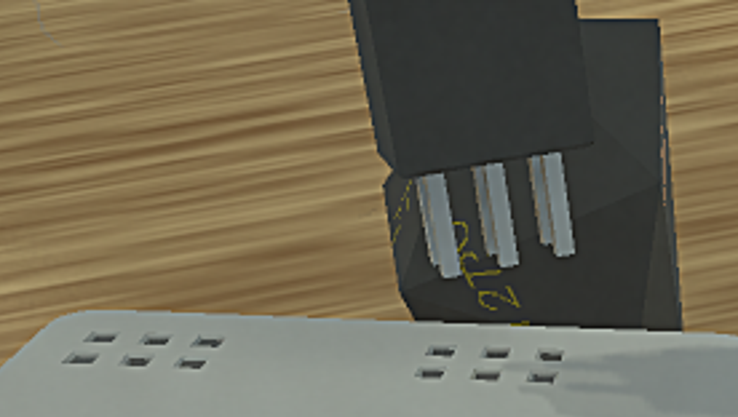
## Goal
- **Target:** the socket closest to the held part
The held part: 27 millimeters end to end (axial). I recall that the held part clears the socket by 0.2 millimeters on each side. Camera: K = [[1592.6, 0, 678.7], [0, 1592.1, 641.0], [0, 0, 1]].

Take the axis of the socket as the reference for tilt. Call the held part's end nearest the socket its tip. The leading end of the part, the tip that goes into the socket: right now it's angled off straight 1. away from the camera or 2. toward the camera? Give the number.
2
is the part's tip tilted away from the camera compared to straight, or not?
no
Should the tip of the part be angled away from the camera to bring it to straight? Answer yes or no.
yes
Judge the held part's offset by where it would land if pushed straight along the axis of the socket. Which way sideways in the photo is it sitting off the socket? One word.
right
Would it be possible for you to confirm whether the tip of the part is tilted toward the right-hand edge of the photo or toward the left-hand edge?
It is tilted toward the right-hand edge.
